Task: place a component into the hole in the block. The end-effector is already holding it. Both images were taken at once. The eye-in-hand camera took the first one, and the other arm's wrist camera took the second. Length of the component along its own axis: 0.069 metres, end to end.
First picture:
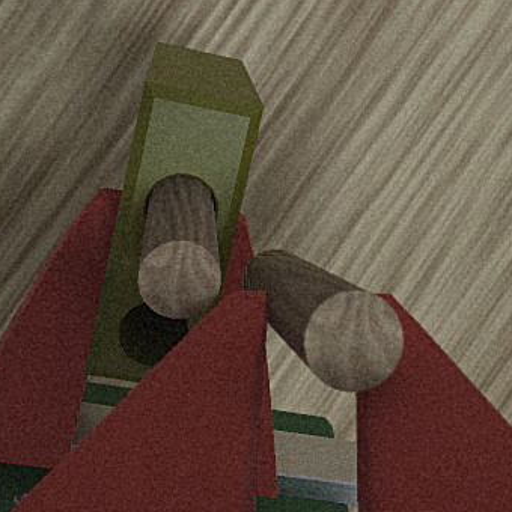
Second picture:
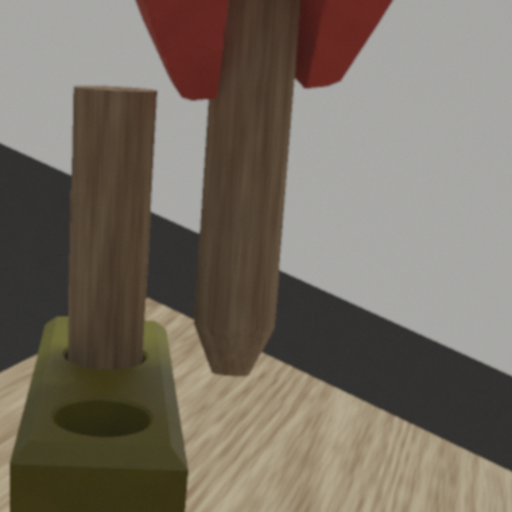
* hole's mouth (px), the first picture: (153, 334)
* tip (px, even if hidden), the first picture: (269, 277)
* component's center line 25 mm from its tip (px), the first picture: (291, 294)
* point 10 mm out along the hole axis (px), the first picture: (151, 356)
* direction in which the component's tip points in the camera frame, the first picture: [-0.21, 0.02, 0.98]
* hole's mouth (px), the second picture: (102, 415)
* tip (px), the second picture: (230, 373)
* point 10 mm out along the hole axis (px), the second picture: (105, 341)
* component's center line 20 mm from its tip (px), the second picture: (240, 231)
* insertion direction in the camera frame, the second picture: [-0.05, 0.92, 0.39]
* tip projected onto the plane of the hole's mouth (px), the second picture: (229, 380)
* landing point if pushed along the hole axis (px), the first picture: (269, 276)
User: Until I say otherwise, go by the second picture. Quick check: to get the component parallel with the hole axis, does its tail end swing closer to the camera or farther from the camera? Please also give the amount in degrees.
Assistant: 13° closer
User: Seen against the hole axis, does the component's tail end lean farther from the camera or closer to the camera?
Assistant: farther
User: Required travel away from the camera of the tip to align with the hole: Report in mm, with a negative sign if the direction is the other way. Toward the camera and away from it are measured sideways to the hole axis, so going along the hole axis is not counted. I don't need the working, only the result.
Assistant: -16.0
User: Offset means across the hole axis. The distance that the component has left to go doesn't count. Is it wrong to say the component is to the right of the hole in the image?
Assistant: No
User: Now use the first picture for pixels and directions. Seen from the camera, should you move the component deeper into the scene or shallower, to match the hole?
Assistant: Deeper
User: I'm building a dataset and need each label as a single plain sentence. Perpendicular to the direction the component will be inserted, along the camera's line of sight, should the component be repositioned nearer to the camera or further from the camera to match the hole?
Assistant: It should be repositioned further from the camera.
